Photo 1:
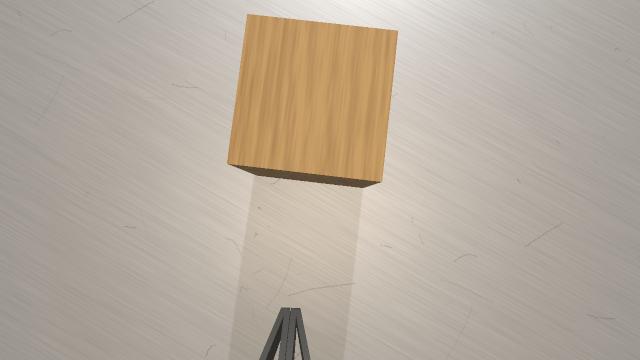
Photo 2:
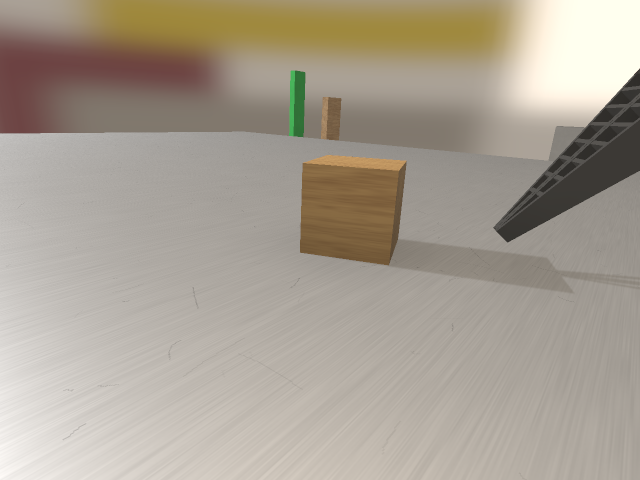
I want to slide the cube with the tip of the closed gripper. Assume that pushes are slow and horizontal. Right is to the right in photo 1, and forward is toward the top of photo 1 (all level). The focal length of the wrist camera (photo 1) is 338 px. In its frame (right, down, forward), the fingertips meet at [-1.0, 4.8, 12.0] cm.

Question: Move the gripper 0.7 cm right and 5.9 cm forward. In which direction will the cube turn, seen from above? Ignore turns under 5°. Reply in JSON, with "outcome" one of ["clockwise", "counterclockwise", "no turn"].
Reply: {"outcome": "no turn"}

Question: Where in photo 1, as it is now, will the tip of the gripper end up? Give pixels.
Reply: [311, 149]

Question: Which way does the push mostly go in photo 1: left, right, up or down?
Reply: up
